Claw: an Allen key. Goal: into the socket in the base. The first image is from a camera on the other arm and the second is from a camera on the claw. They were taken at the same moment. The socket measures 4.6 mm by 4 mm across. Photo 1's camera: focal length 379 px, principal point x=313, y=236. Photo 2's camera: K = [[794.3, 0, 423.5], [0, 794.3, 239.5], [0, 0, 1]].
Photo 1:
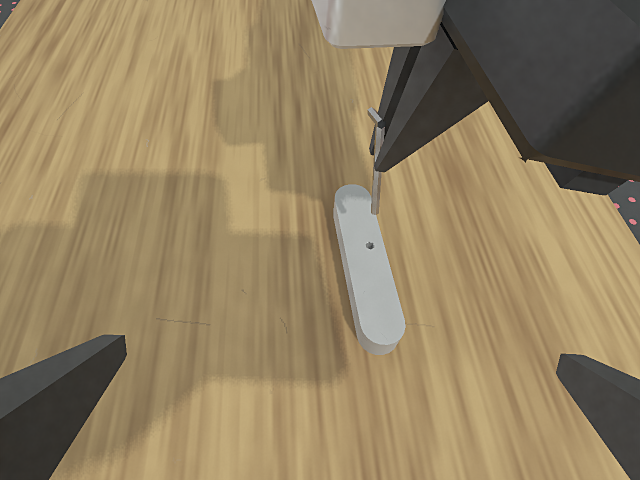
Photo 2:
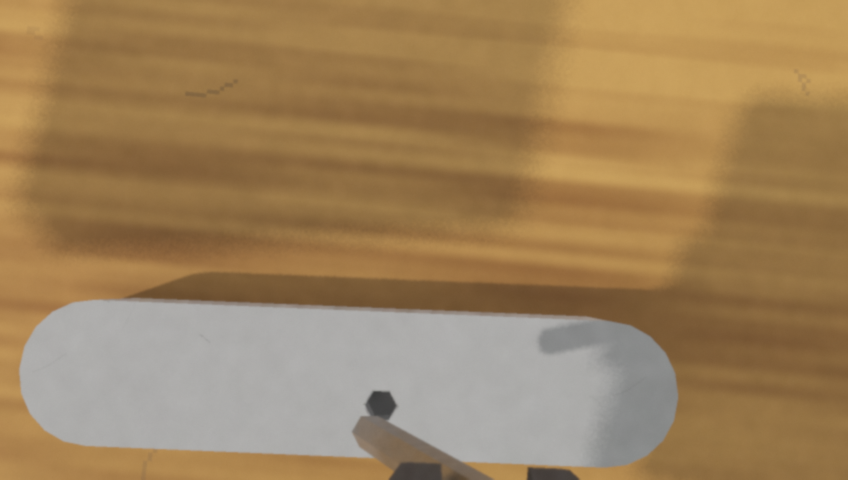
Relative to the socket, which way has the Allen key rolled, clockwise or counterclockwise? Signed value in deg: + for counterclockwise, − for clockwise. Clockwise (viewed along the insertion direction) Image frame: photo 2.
0

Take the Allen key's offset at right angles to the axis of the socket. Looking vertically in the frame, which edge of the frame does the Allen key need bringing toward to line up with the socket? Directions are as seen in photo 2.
The bottom edge

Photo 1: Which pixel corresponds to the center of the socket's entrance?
x=370, y=245

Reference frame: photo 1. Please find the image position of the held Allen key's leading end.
x=374, y=213

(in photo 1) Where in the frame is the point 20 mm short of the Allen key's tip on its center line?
x=377, y=173

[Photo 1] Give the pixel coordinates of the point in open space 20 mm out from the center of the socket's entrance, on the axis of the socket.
x=375, y=223

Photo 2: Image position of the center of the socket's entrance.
x=381, y=405

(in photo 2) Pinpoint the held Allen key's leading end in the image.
x=367, y=430

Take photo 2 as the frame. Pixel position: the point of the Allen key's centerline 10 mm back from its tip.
x=399, y=450

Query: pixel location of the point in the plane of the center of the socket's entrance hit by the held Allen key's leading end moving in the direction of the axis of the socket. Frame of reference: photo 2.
x=382, y=394

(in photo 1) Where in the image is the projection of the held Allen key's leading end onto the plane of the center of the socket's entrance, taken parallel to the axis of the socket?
x=367, y=245

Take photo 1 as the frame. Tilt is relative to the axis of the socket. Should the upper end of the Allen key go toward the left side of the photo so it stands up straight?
No

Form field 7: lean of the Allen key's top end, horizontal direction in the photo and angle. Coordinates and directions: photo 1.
Left, 8°

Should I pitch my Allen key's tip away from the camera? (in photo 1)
Yes.

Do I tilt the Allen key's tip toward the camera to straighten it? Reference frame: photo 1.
No.

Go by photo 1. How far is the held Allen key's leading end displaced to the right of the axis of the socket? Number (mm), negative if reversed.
-1

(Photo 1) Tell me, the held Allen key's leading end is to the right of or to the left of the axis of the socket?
left
